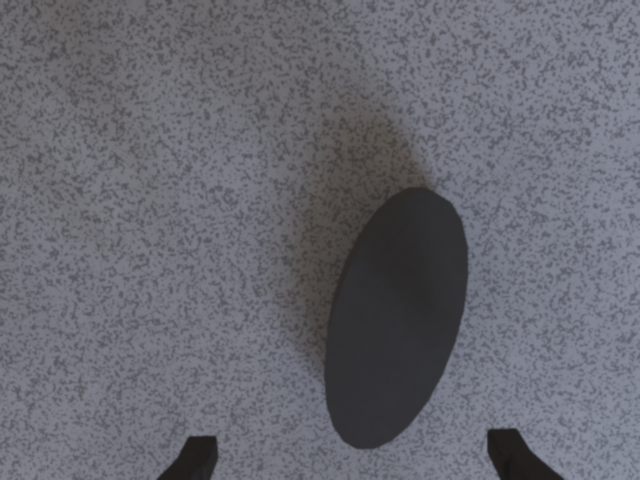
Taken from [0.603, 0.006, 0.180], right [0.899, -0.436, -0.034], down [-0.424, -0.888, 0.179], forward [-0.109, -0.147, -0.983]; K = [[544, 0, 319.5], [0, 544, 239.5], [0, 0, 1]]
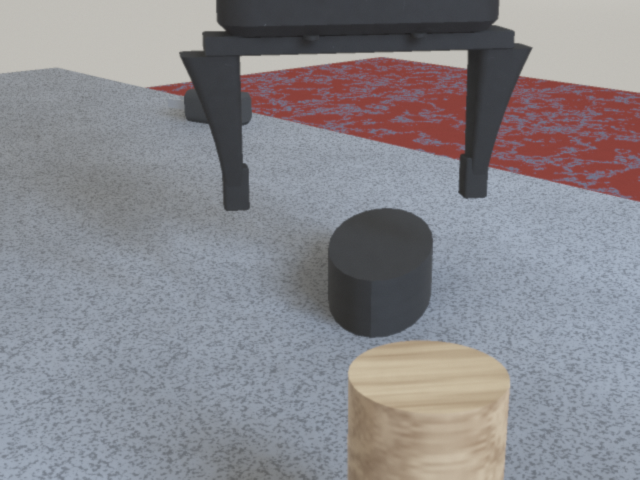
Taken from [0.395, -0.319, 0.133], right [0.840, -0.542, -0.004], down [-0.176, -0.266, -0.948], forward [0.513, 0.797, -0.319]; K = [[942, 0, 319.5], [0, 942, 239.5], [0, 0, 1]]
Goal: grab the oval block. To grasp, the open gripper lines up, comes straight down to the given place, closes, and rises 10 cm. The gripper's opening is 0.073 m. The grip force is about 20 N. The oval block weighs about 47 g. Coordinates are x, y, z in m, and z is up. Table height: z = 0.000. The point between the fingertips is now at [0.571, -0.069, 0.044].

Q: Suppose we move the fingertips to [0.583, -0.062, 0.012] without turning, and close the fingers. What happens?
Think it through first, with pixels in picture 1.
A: Open fingertips: [262, 363] and [487, 356]
Their height above the table: 0.012 m
Way in: clear.
The fingers overlap it by 0.009 m from their tips.
Width at the pads: 0.037 m
Once gripped, the pads press on it about 10° from head-on.
Weight: about 47 g
Center of mass: [391, 316], 0.015 m horizontally from the middle of where it's gripped
The pads can hold that.
Answer: It's held firmly, and lifts cleanly.

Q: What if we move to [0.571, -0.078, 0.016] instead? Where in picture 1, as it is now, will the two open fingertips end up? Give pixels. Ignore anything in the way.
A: [250, 426] and [475, 420]
